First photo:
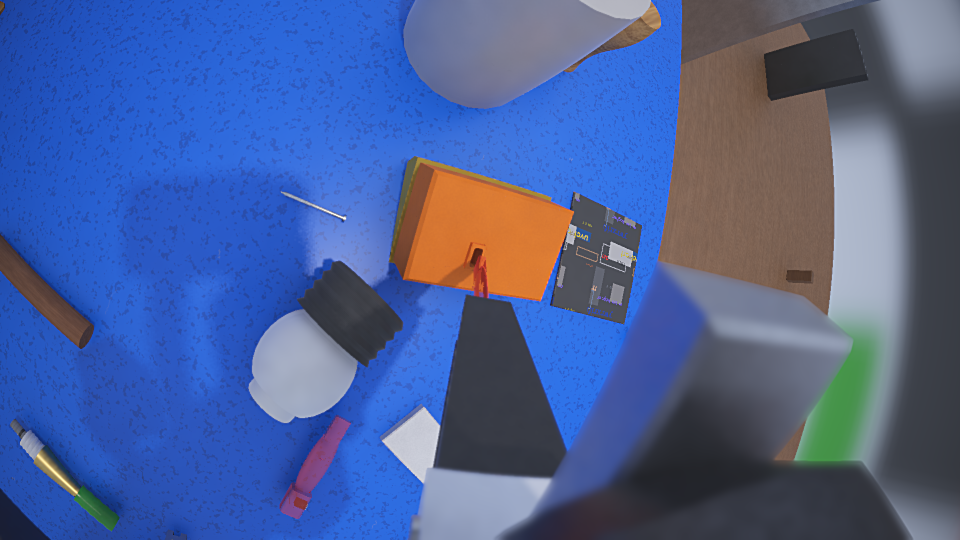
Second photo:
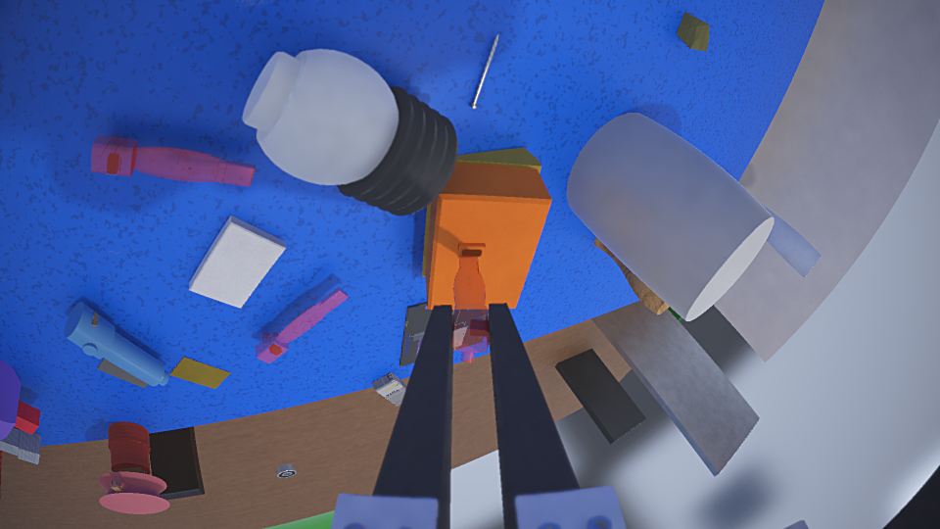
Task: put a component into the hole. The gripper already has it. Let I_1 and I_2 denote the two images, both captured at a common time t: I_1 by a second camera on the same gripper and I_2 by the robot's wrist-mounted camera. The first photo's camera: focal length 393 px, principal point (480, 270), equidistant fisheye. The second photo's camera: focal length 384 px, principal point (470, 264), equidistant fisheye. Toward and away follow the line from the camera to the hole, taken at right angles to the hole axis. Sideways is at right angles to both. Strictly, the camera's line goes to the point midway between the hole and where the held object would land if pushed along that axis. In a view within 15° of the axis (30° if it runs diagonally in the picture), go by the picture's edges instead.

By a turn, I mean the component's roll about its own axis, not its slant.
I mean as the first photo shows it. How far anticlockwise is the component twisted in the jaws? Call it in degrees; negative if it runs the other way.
-7.5

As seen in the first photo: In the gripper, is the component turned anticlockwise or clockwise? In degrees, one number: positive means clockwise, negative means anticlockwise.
7.5

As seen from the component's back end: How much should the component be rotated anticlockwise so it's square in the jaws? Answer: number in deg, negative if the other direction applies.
7.5
